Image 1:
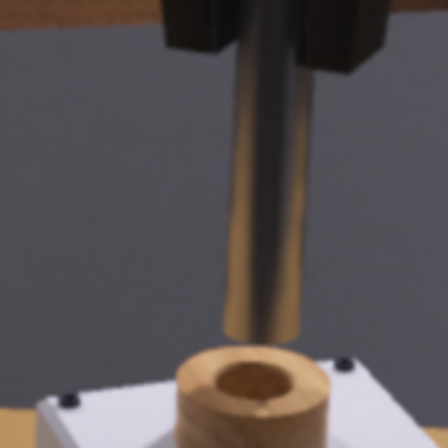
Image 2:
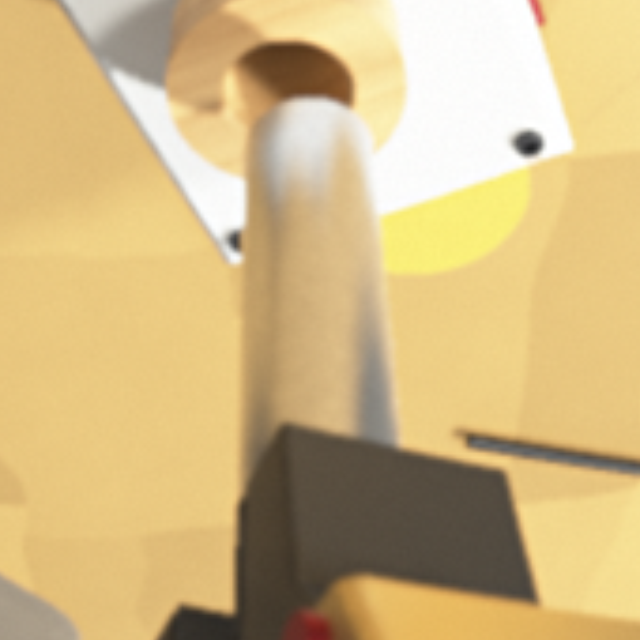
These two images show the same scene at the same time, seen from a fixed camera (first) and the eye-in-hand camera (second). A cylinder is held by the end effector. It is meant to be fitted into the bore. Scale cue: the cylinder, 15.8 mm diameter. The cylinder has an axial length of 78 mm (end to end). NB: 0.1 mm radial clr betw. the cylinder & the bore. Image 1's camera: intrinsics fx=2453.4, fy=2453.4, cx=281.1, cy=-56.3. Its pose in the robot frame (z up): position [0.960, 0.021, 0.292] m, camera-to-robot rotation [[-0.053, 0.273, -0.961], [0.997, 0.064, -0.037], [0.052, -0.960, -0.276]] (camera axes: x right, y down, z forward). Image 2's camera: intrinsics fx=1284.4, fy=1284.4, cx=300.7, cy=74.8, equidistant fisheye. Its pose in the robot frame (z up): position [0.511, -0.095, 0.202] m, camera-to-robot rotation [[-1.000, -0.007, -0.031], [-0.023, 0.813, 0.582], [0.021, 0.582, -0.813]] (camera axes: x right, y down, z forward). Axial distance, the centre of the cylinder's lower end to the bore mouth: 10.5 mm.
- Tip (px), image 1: [261, 328]
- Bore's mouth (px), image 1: [254, 380]
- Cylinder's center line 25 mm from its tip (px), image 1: [267, 213]
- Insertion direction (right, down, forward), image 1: [-0.05, 0.96, 0.28]
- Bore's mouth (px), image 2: [287, 94]
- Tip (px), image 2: [308, 150]
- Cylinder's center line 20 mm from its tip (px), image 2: [312, 264]
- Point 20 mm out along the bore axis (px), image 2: [289, 196]
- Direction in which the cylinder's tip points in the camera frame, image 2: [-0.02, -0.58, 0.81]
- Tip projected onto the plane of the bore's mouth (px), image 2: [306, 99]
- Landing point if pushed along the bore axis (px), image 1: [258, 375]

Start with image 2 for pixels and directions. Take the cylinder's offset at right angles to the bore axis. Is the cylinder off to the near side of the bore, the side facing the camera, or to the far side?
far

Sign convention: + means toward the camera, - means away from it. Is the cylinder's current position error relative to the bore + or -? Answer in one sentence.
The error is -.

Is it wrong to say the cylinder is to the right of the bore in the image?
No

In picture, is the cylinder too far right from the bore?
Yes

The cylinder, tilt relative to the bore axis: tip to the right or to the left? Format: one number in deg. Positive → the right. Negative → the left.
0
